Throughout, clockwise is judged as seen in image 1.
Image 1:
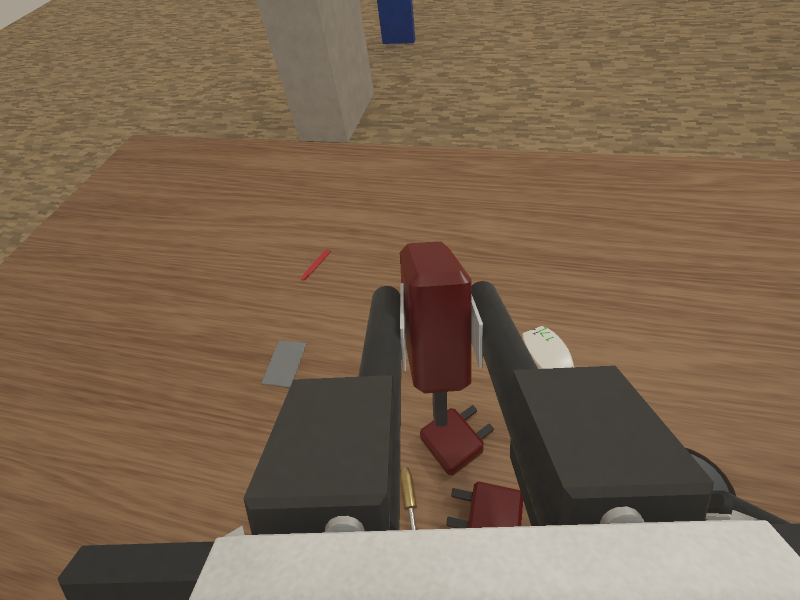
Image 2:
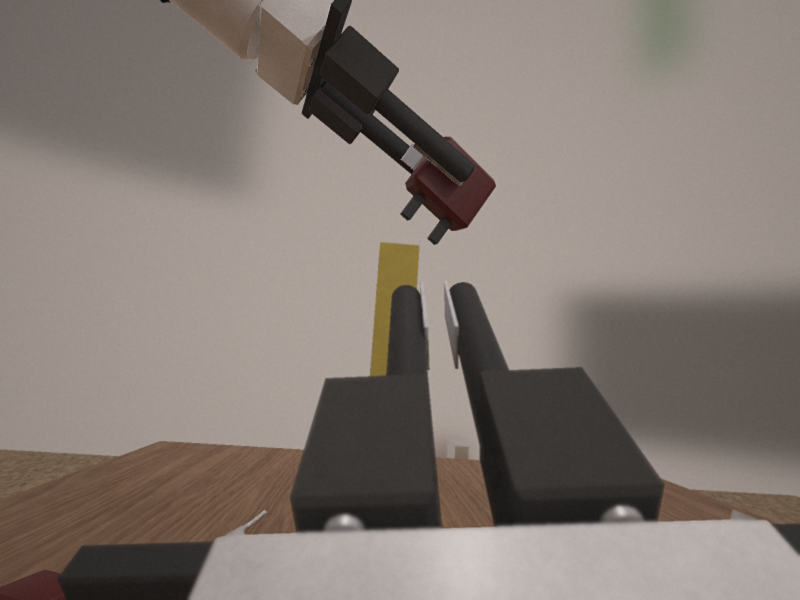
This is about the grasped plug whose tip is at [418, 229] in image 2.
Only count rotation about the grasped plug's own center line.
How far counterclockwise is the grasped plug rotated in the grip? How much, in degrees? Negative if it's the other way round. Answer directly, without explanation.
+4.4
